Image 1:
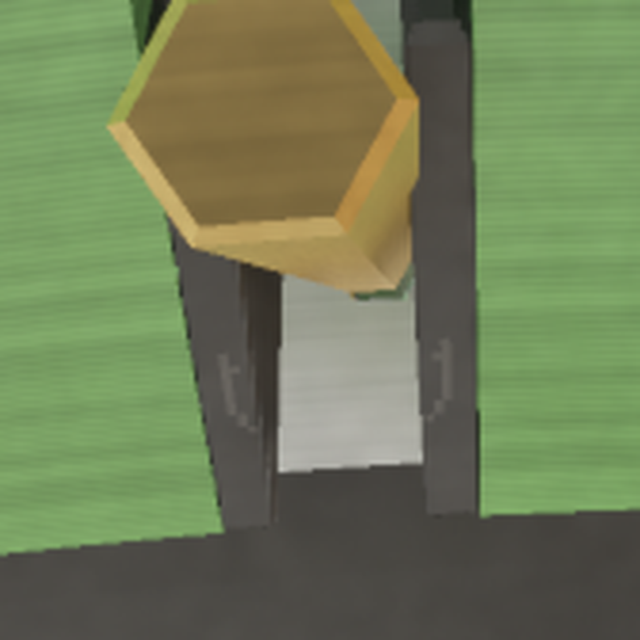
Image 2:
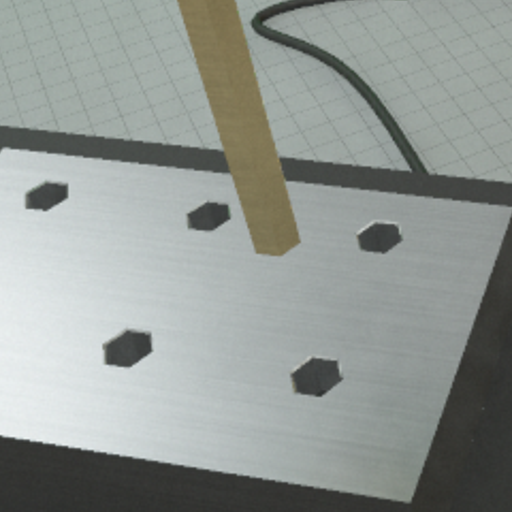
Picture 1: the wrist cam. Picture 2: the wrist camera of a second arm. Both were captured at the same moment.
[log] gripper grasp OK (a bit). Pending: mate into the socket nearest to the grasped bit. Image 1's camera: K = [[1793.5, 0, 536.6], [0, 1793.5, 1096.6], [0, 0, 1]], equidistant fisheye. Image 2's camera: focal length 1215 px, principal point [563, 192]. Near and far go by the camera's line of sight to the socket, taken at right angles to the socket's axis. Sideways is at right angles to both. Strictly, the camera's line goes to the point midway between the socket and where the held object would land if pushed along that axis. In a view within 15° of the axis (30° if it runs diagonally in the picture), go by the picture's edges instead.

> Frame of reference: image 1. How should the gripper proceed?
It's lined up and straight, so guide it straight in.
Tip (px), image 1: [369, 251]
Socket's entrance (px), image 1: [377, 261]
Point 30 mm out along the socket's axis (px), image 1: [366, 246]
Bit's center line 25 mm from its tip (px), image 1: [355, 232]
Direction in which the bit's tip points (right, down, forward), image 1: [-0.07, -0.42, 0.90]
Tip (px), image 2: [277, 241]
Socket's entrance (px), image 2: [316, 375]
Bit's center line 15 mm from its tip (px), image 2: [245, 133]
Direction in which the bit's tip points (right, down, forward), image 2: [0.05, 0.73, 0.68]
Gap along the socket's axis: 2.27 cm
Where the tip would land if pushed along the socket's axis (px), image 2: [316, 375]
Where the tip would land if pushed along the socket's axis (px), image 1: [377, 261]
